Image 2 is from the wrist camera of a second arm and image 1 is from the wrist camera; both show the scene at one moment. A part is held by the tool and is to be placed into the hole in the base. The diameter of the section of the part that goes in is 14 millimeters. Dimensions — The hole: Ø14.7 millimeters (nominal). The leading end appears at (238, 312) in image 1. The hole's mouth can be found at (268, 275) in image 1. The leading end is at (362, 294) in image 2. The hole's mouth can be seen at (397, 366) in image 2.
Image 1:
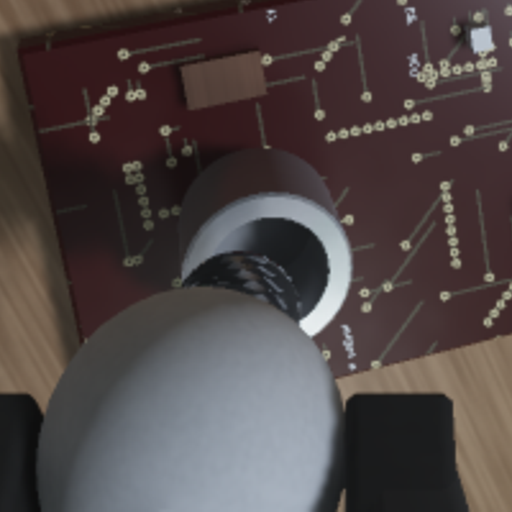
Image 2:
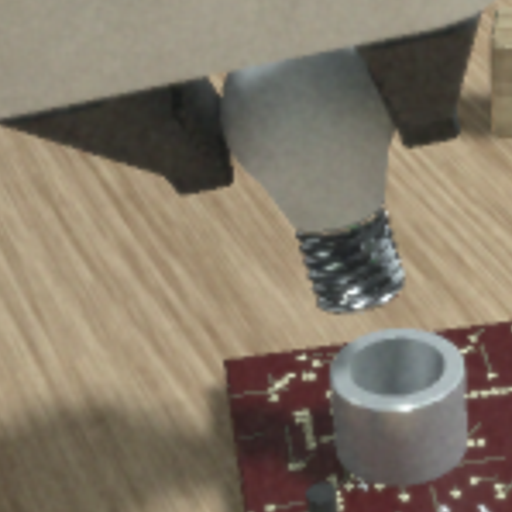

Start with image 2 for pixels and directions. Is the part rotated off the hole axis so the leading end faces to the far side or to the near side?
near side
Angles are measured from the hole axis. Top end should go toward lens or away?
toward
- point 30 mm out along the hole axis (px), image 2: (385, 197)
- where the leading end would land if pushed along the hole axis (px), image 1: (230, 260)
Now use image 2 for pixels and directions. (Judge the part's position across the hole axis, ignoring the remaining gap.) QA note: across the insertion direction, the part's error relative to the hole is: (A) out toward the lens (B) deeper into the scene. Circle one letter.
B
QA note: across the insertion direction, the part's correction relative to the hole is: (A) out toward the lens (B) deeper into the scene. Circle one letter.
A
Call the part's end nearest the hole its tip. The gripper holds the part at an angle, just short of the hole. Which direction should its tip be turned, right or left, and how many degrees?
Left, 11 degrees
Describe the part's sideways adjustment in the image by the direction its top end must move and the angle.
Right, 11°
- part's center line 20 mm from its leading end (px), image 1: (212, 395)
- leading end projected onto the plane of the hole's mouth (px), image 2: (367, 358)
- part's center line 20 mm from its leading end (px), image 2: (326, 172)
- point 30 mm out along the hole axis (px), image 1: (303, 429)
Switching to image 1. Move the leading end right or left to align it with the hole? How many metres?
right, 0.004 m
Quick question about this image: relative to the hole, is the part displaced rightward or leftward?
It's displaced leftward.
